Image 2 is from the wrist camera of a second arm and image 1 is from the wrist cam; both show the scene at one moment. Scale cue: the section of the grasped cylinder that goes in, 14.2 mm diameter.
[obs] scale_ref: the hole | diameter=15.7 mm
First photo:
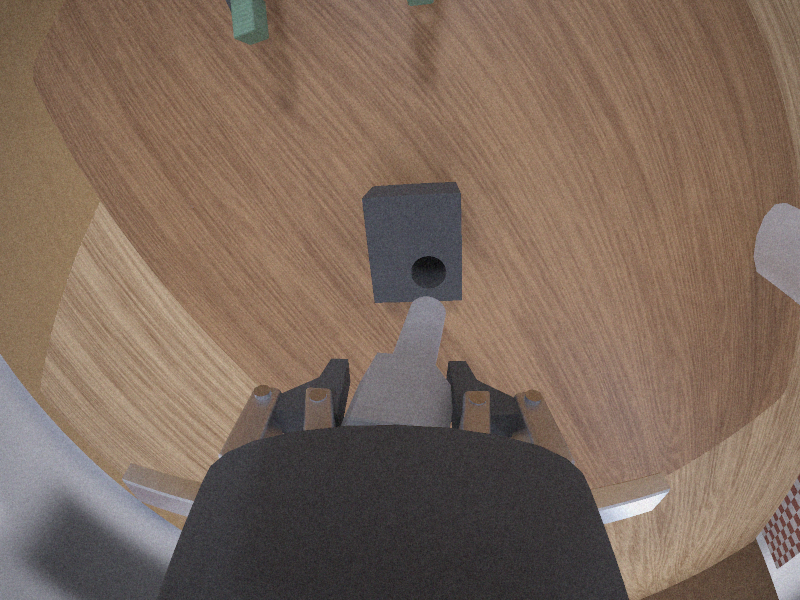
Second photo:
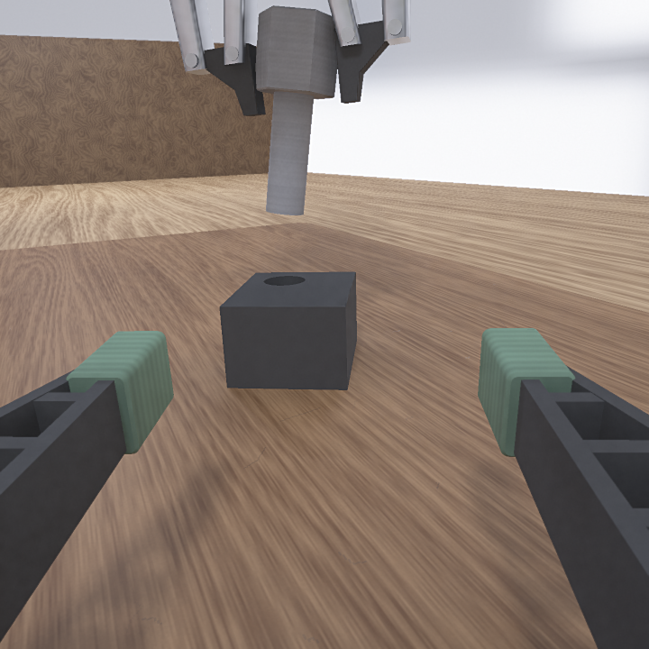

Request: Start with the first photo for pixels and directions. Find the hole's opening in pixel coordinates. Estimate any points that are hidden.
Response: (428, 272)
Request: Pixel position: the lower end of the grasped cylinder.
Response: (427, 312)
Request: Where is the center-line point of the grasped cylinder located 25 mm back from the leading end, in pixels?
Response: (416, 352)
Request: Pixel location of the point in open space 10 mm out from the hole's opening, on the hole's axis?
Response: (428, 282)
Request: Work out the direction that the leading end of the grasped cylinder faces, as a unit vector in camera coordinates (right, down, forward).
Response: [0.21, -0.50, 0.84]
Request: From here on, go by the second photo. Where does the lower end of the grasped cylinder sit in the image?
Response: (284, 212)
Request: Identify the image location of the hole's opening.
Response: (284, 280)
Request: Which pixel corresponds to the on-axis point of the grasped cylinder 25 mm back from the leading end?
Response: (290, 142)
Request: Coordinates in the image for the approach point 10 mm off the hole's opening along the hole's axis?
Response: (283, 254)
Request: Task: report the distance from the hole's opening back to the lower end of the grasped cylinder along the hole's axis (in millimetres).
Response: 24.7
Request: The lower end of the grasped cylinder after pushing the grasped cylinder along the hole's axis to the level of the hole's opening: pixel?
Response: (288, 277)
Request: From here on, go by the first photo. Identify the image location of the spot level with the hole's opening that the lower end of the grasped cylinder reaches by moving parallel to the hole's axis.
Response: (428, 284)
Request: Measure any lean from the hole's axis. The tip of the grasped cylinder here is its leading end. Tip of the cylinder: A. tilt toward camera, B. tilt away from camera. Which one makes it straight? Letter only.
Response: B
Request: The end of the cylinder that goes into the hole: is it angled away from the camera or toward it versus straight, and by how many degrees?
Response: Toward the camera, 2°
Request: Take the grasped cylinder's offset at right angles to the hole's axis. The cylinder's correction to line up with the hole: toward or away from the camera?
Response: Toward
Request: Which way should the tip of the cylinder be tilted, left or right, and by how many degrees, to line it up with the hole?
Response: Left, 8 degrees
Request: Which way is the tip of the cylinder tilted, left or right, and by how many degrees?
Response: Right, 8 degrees
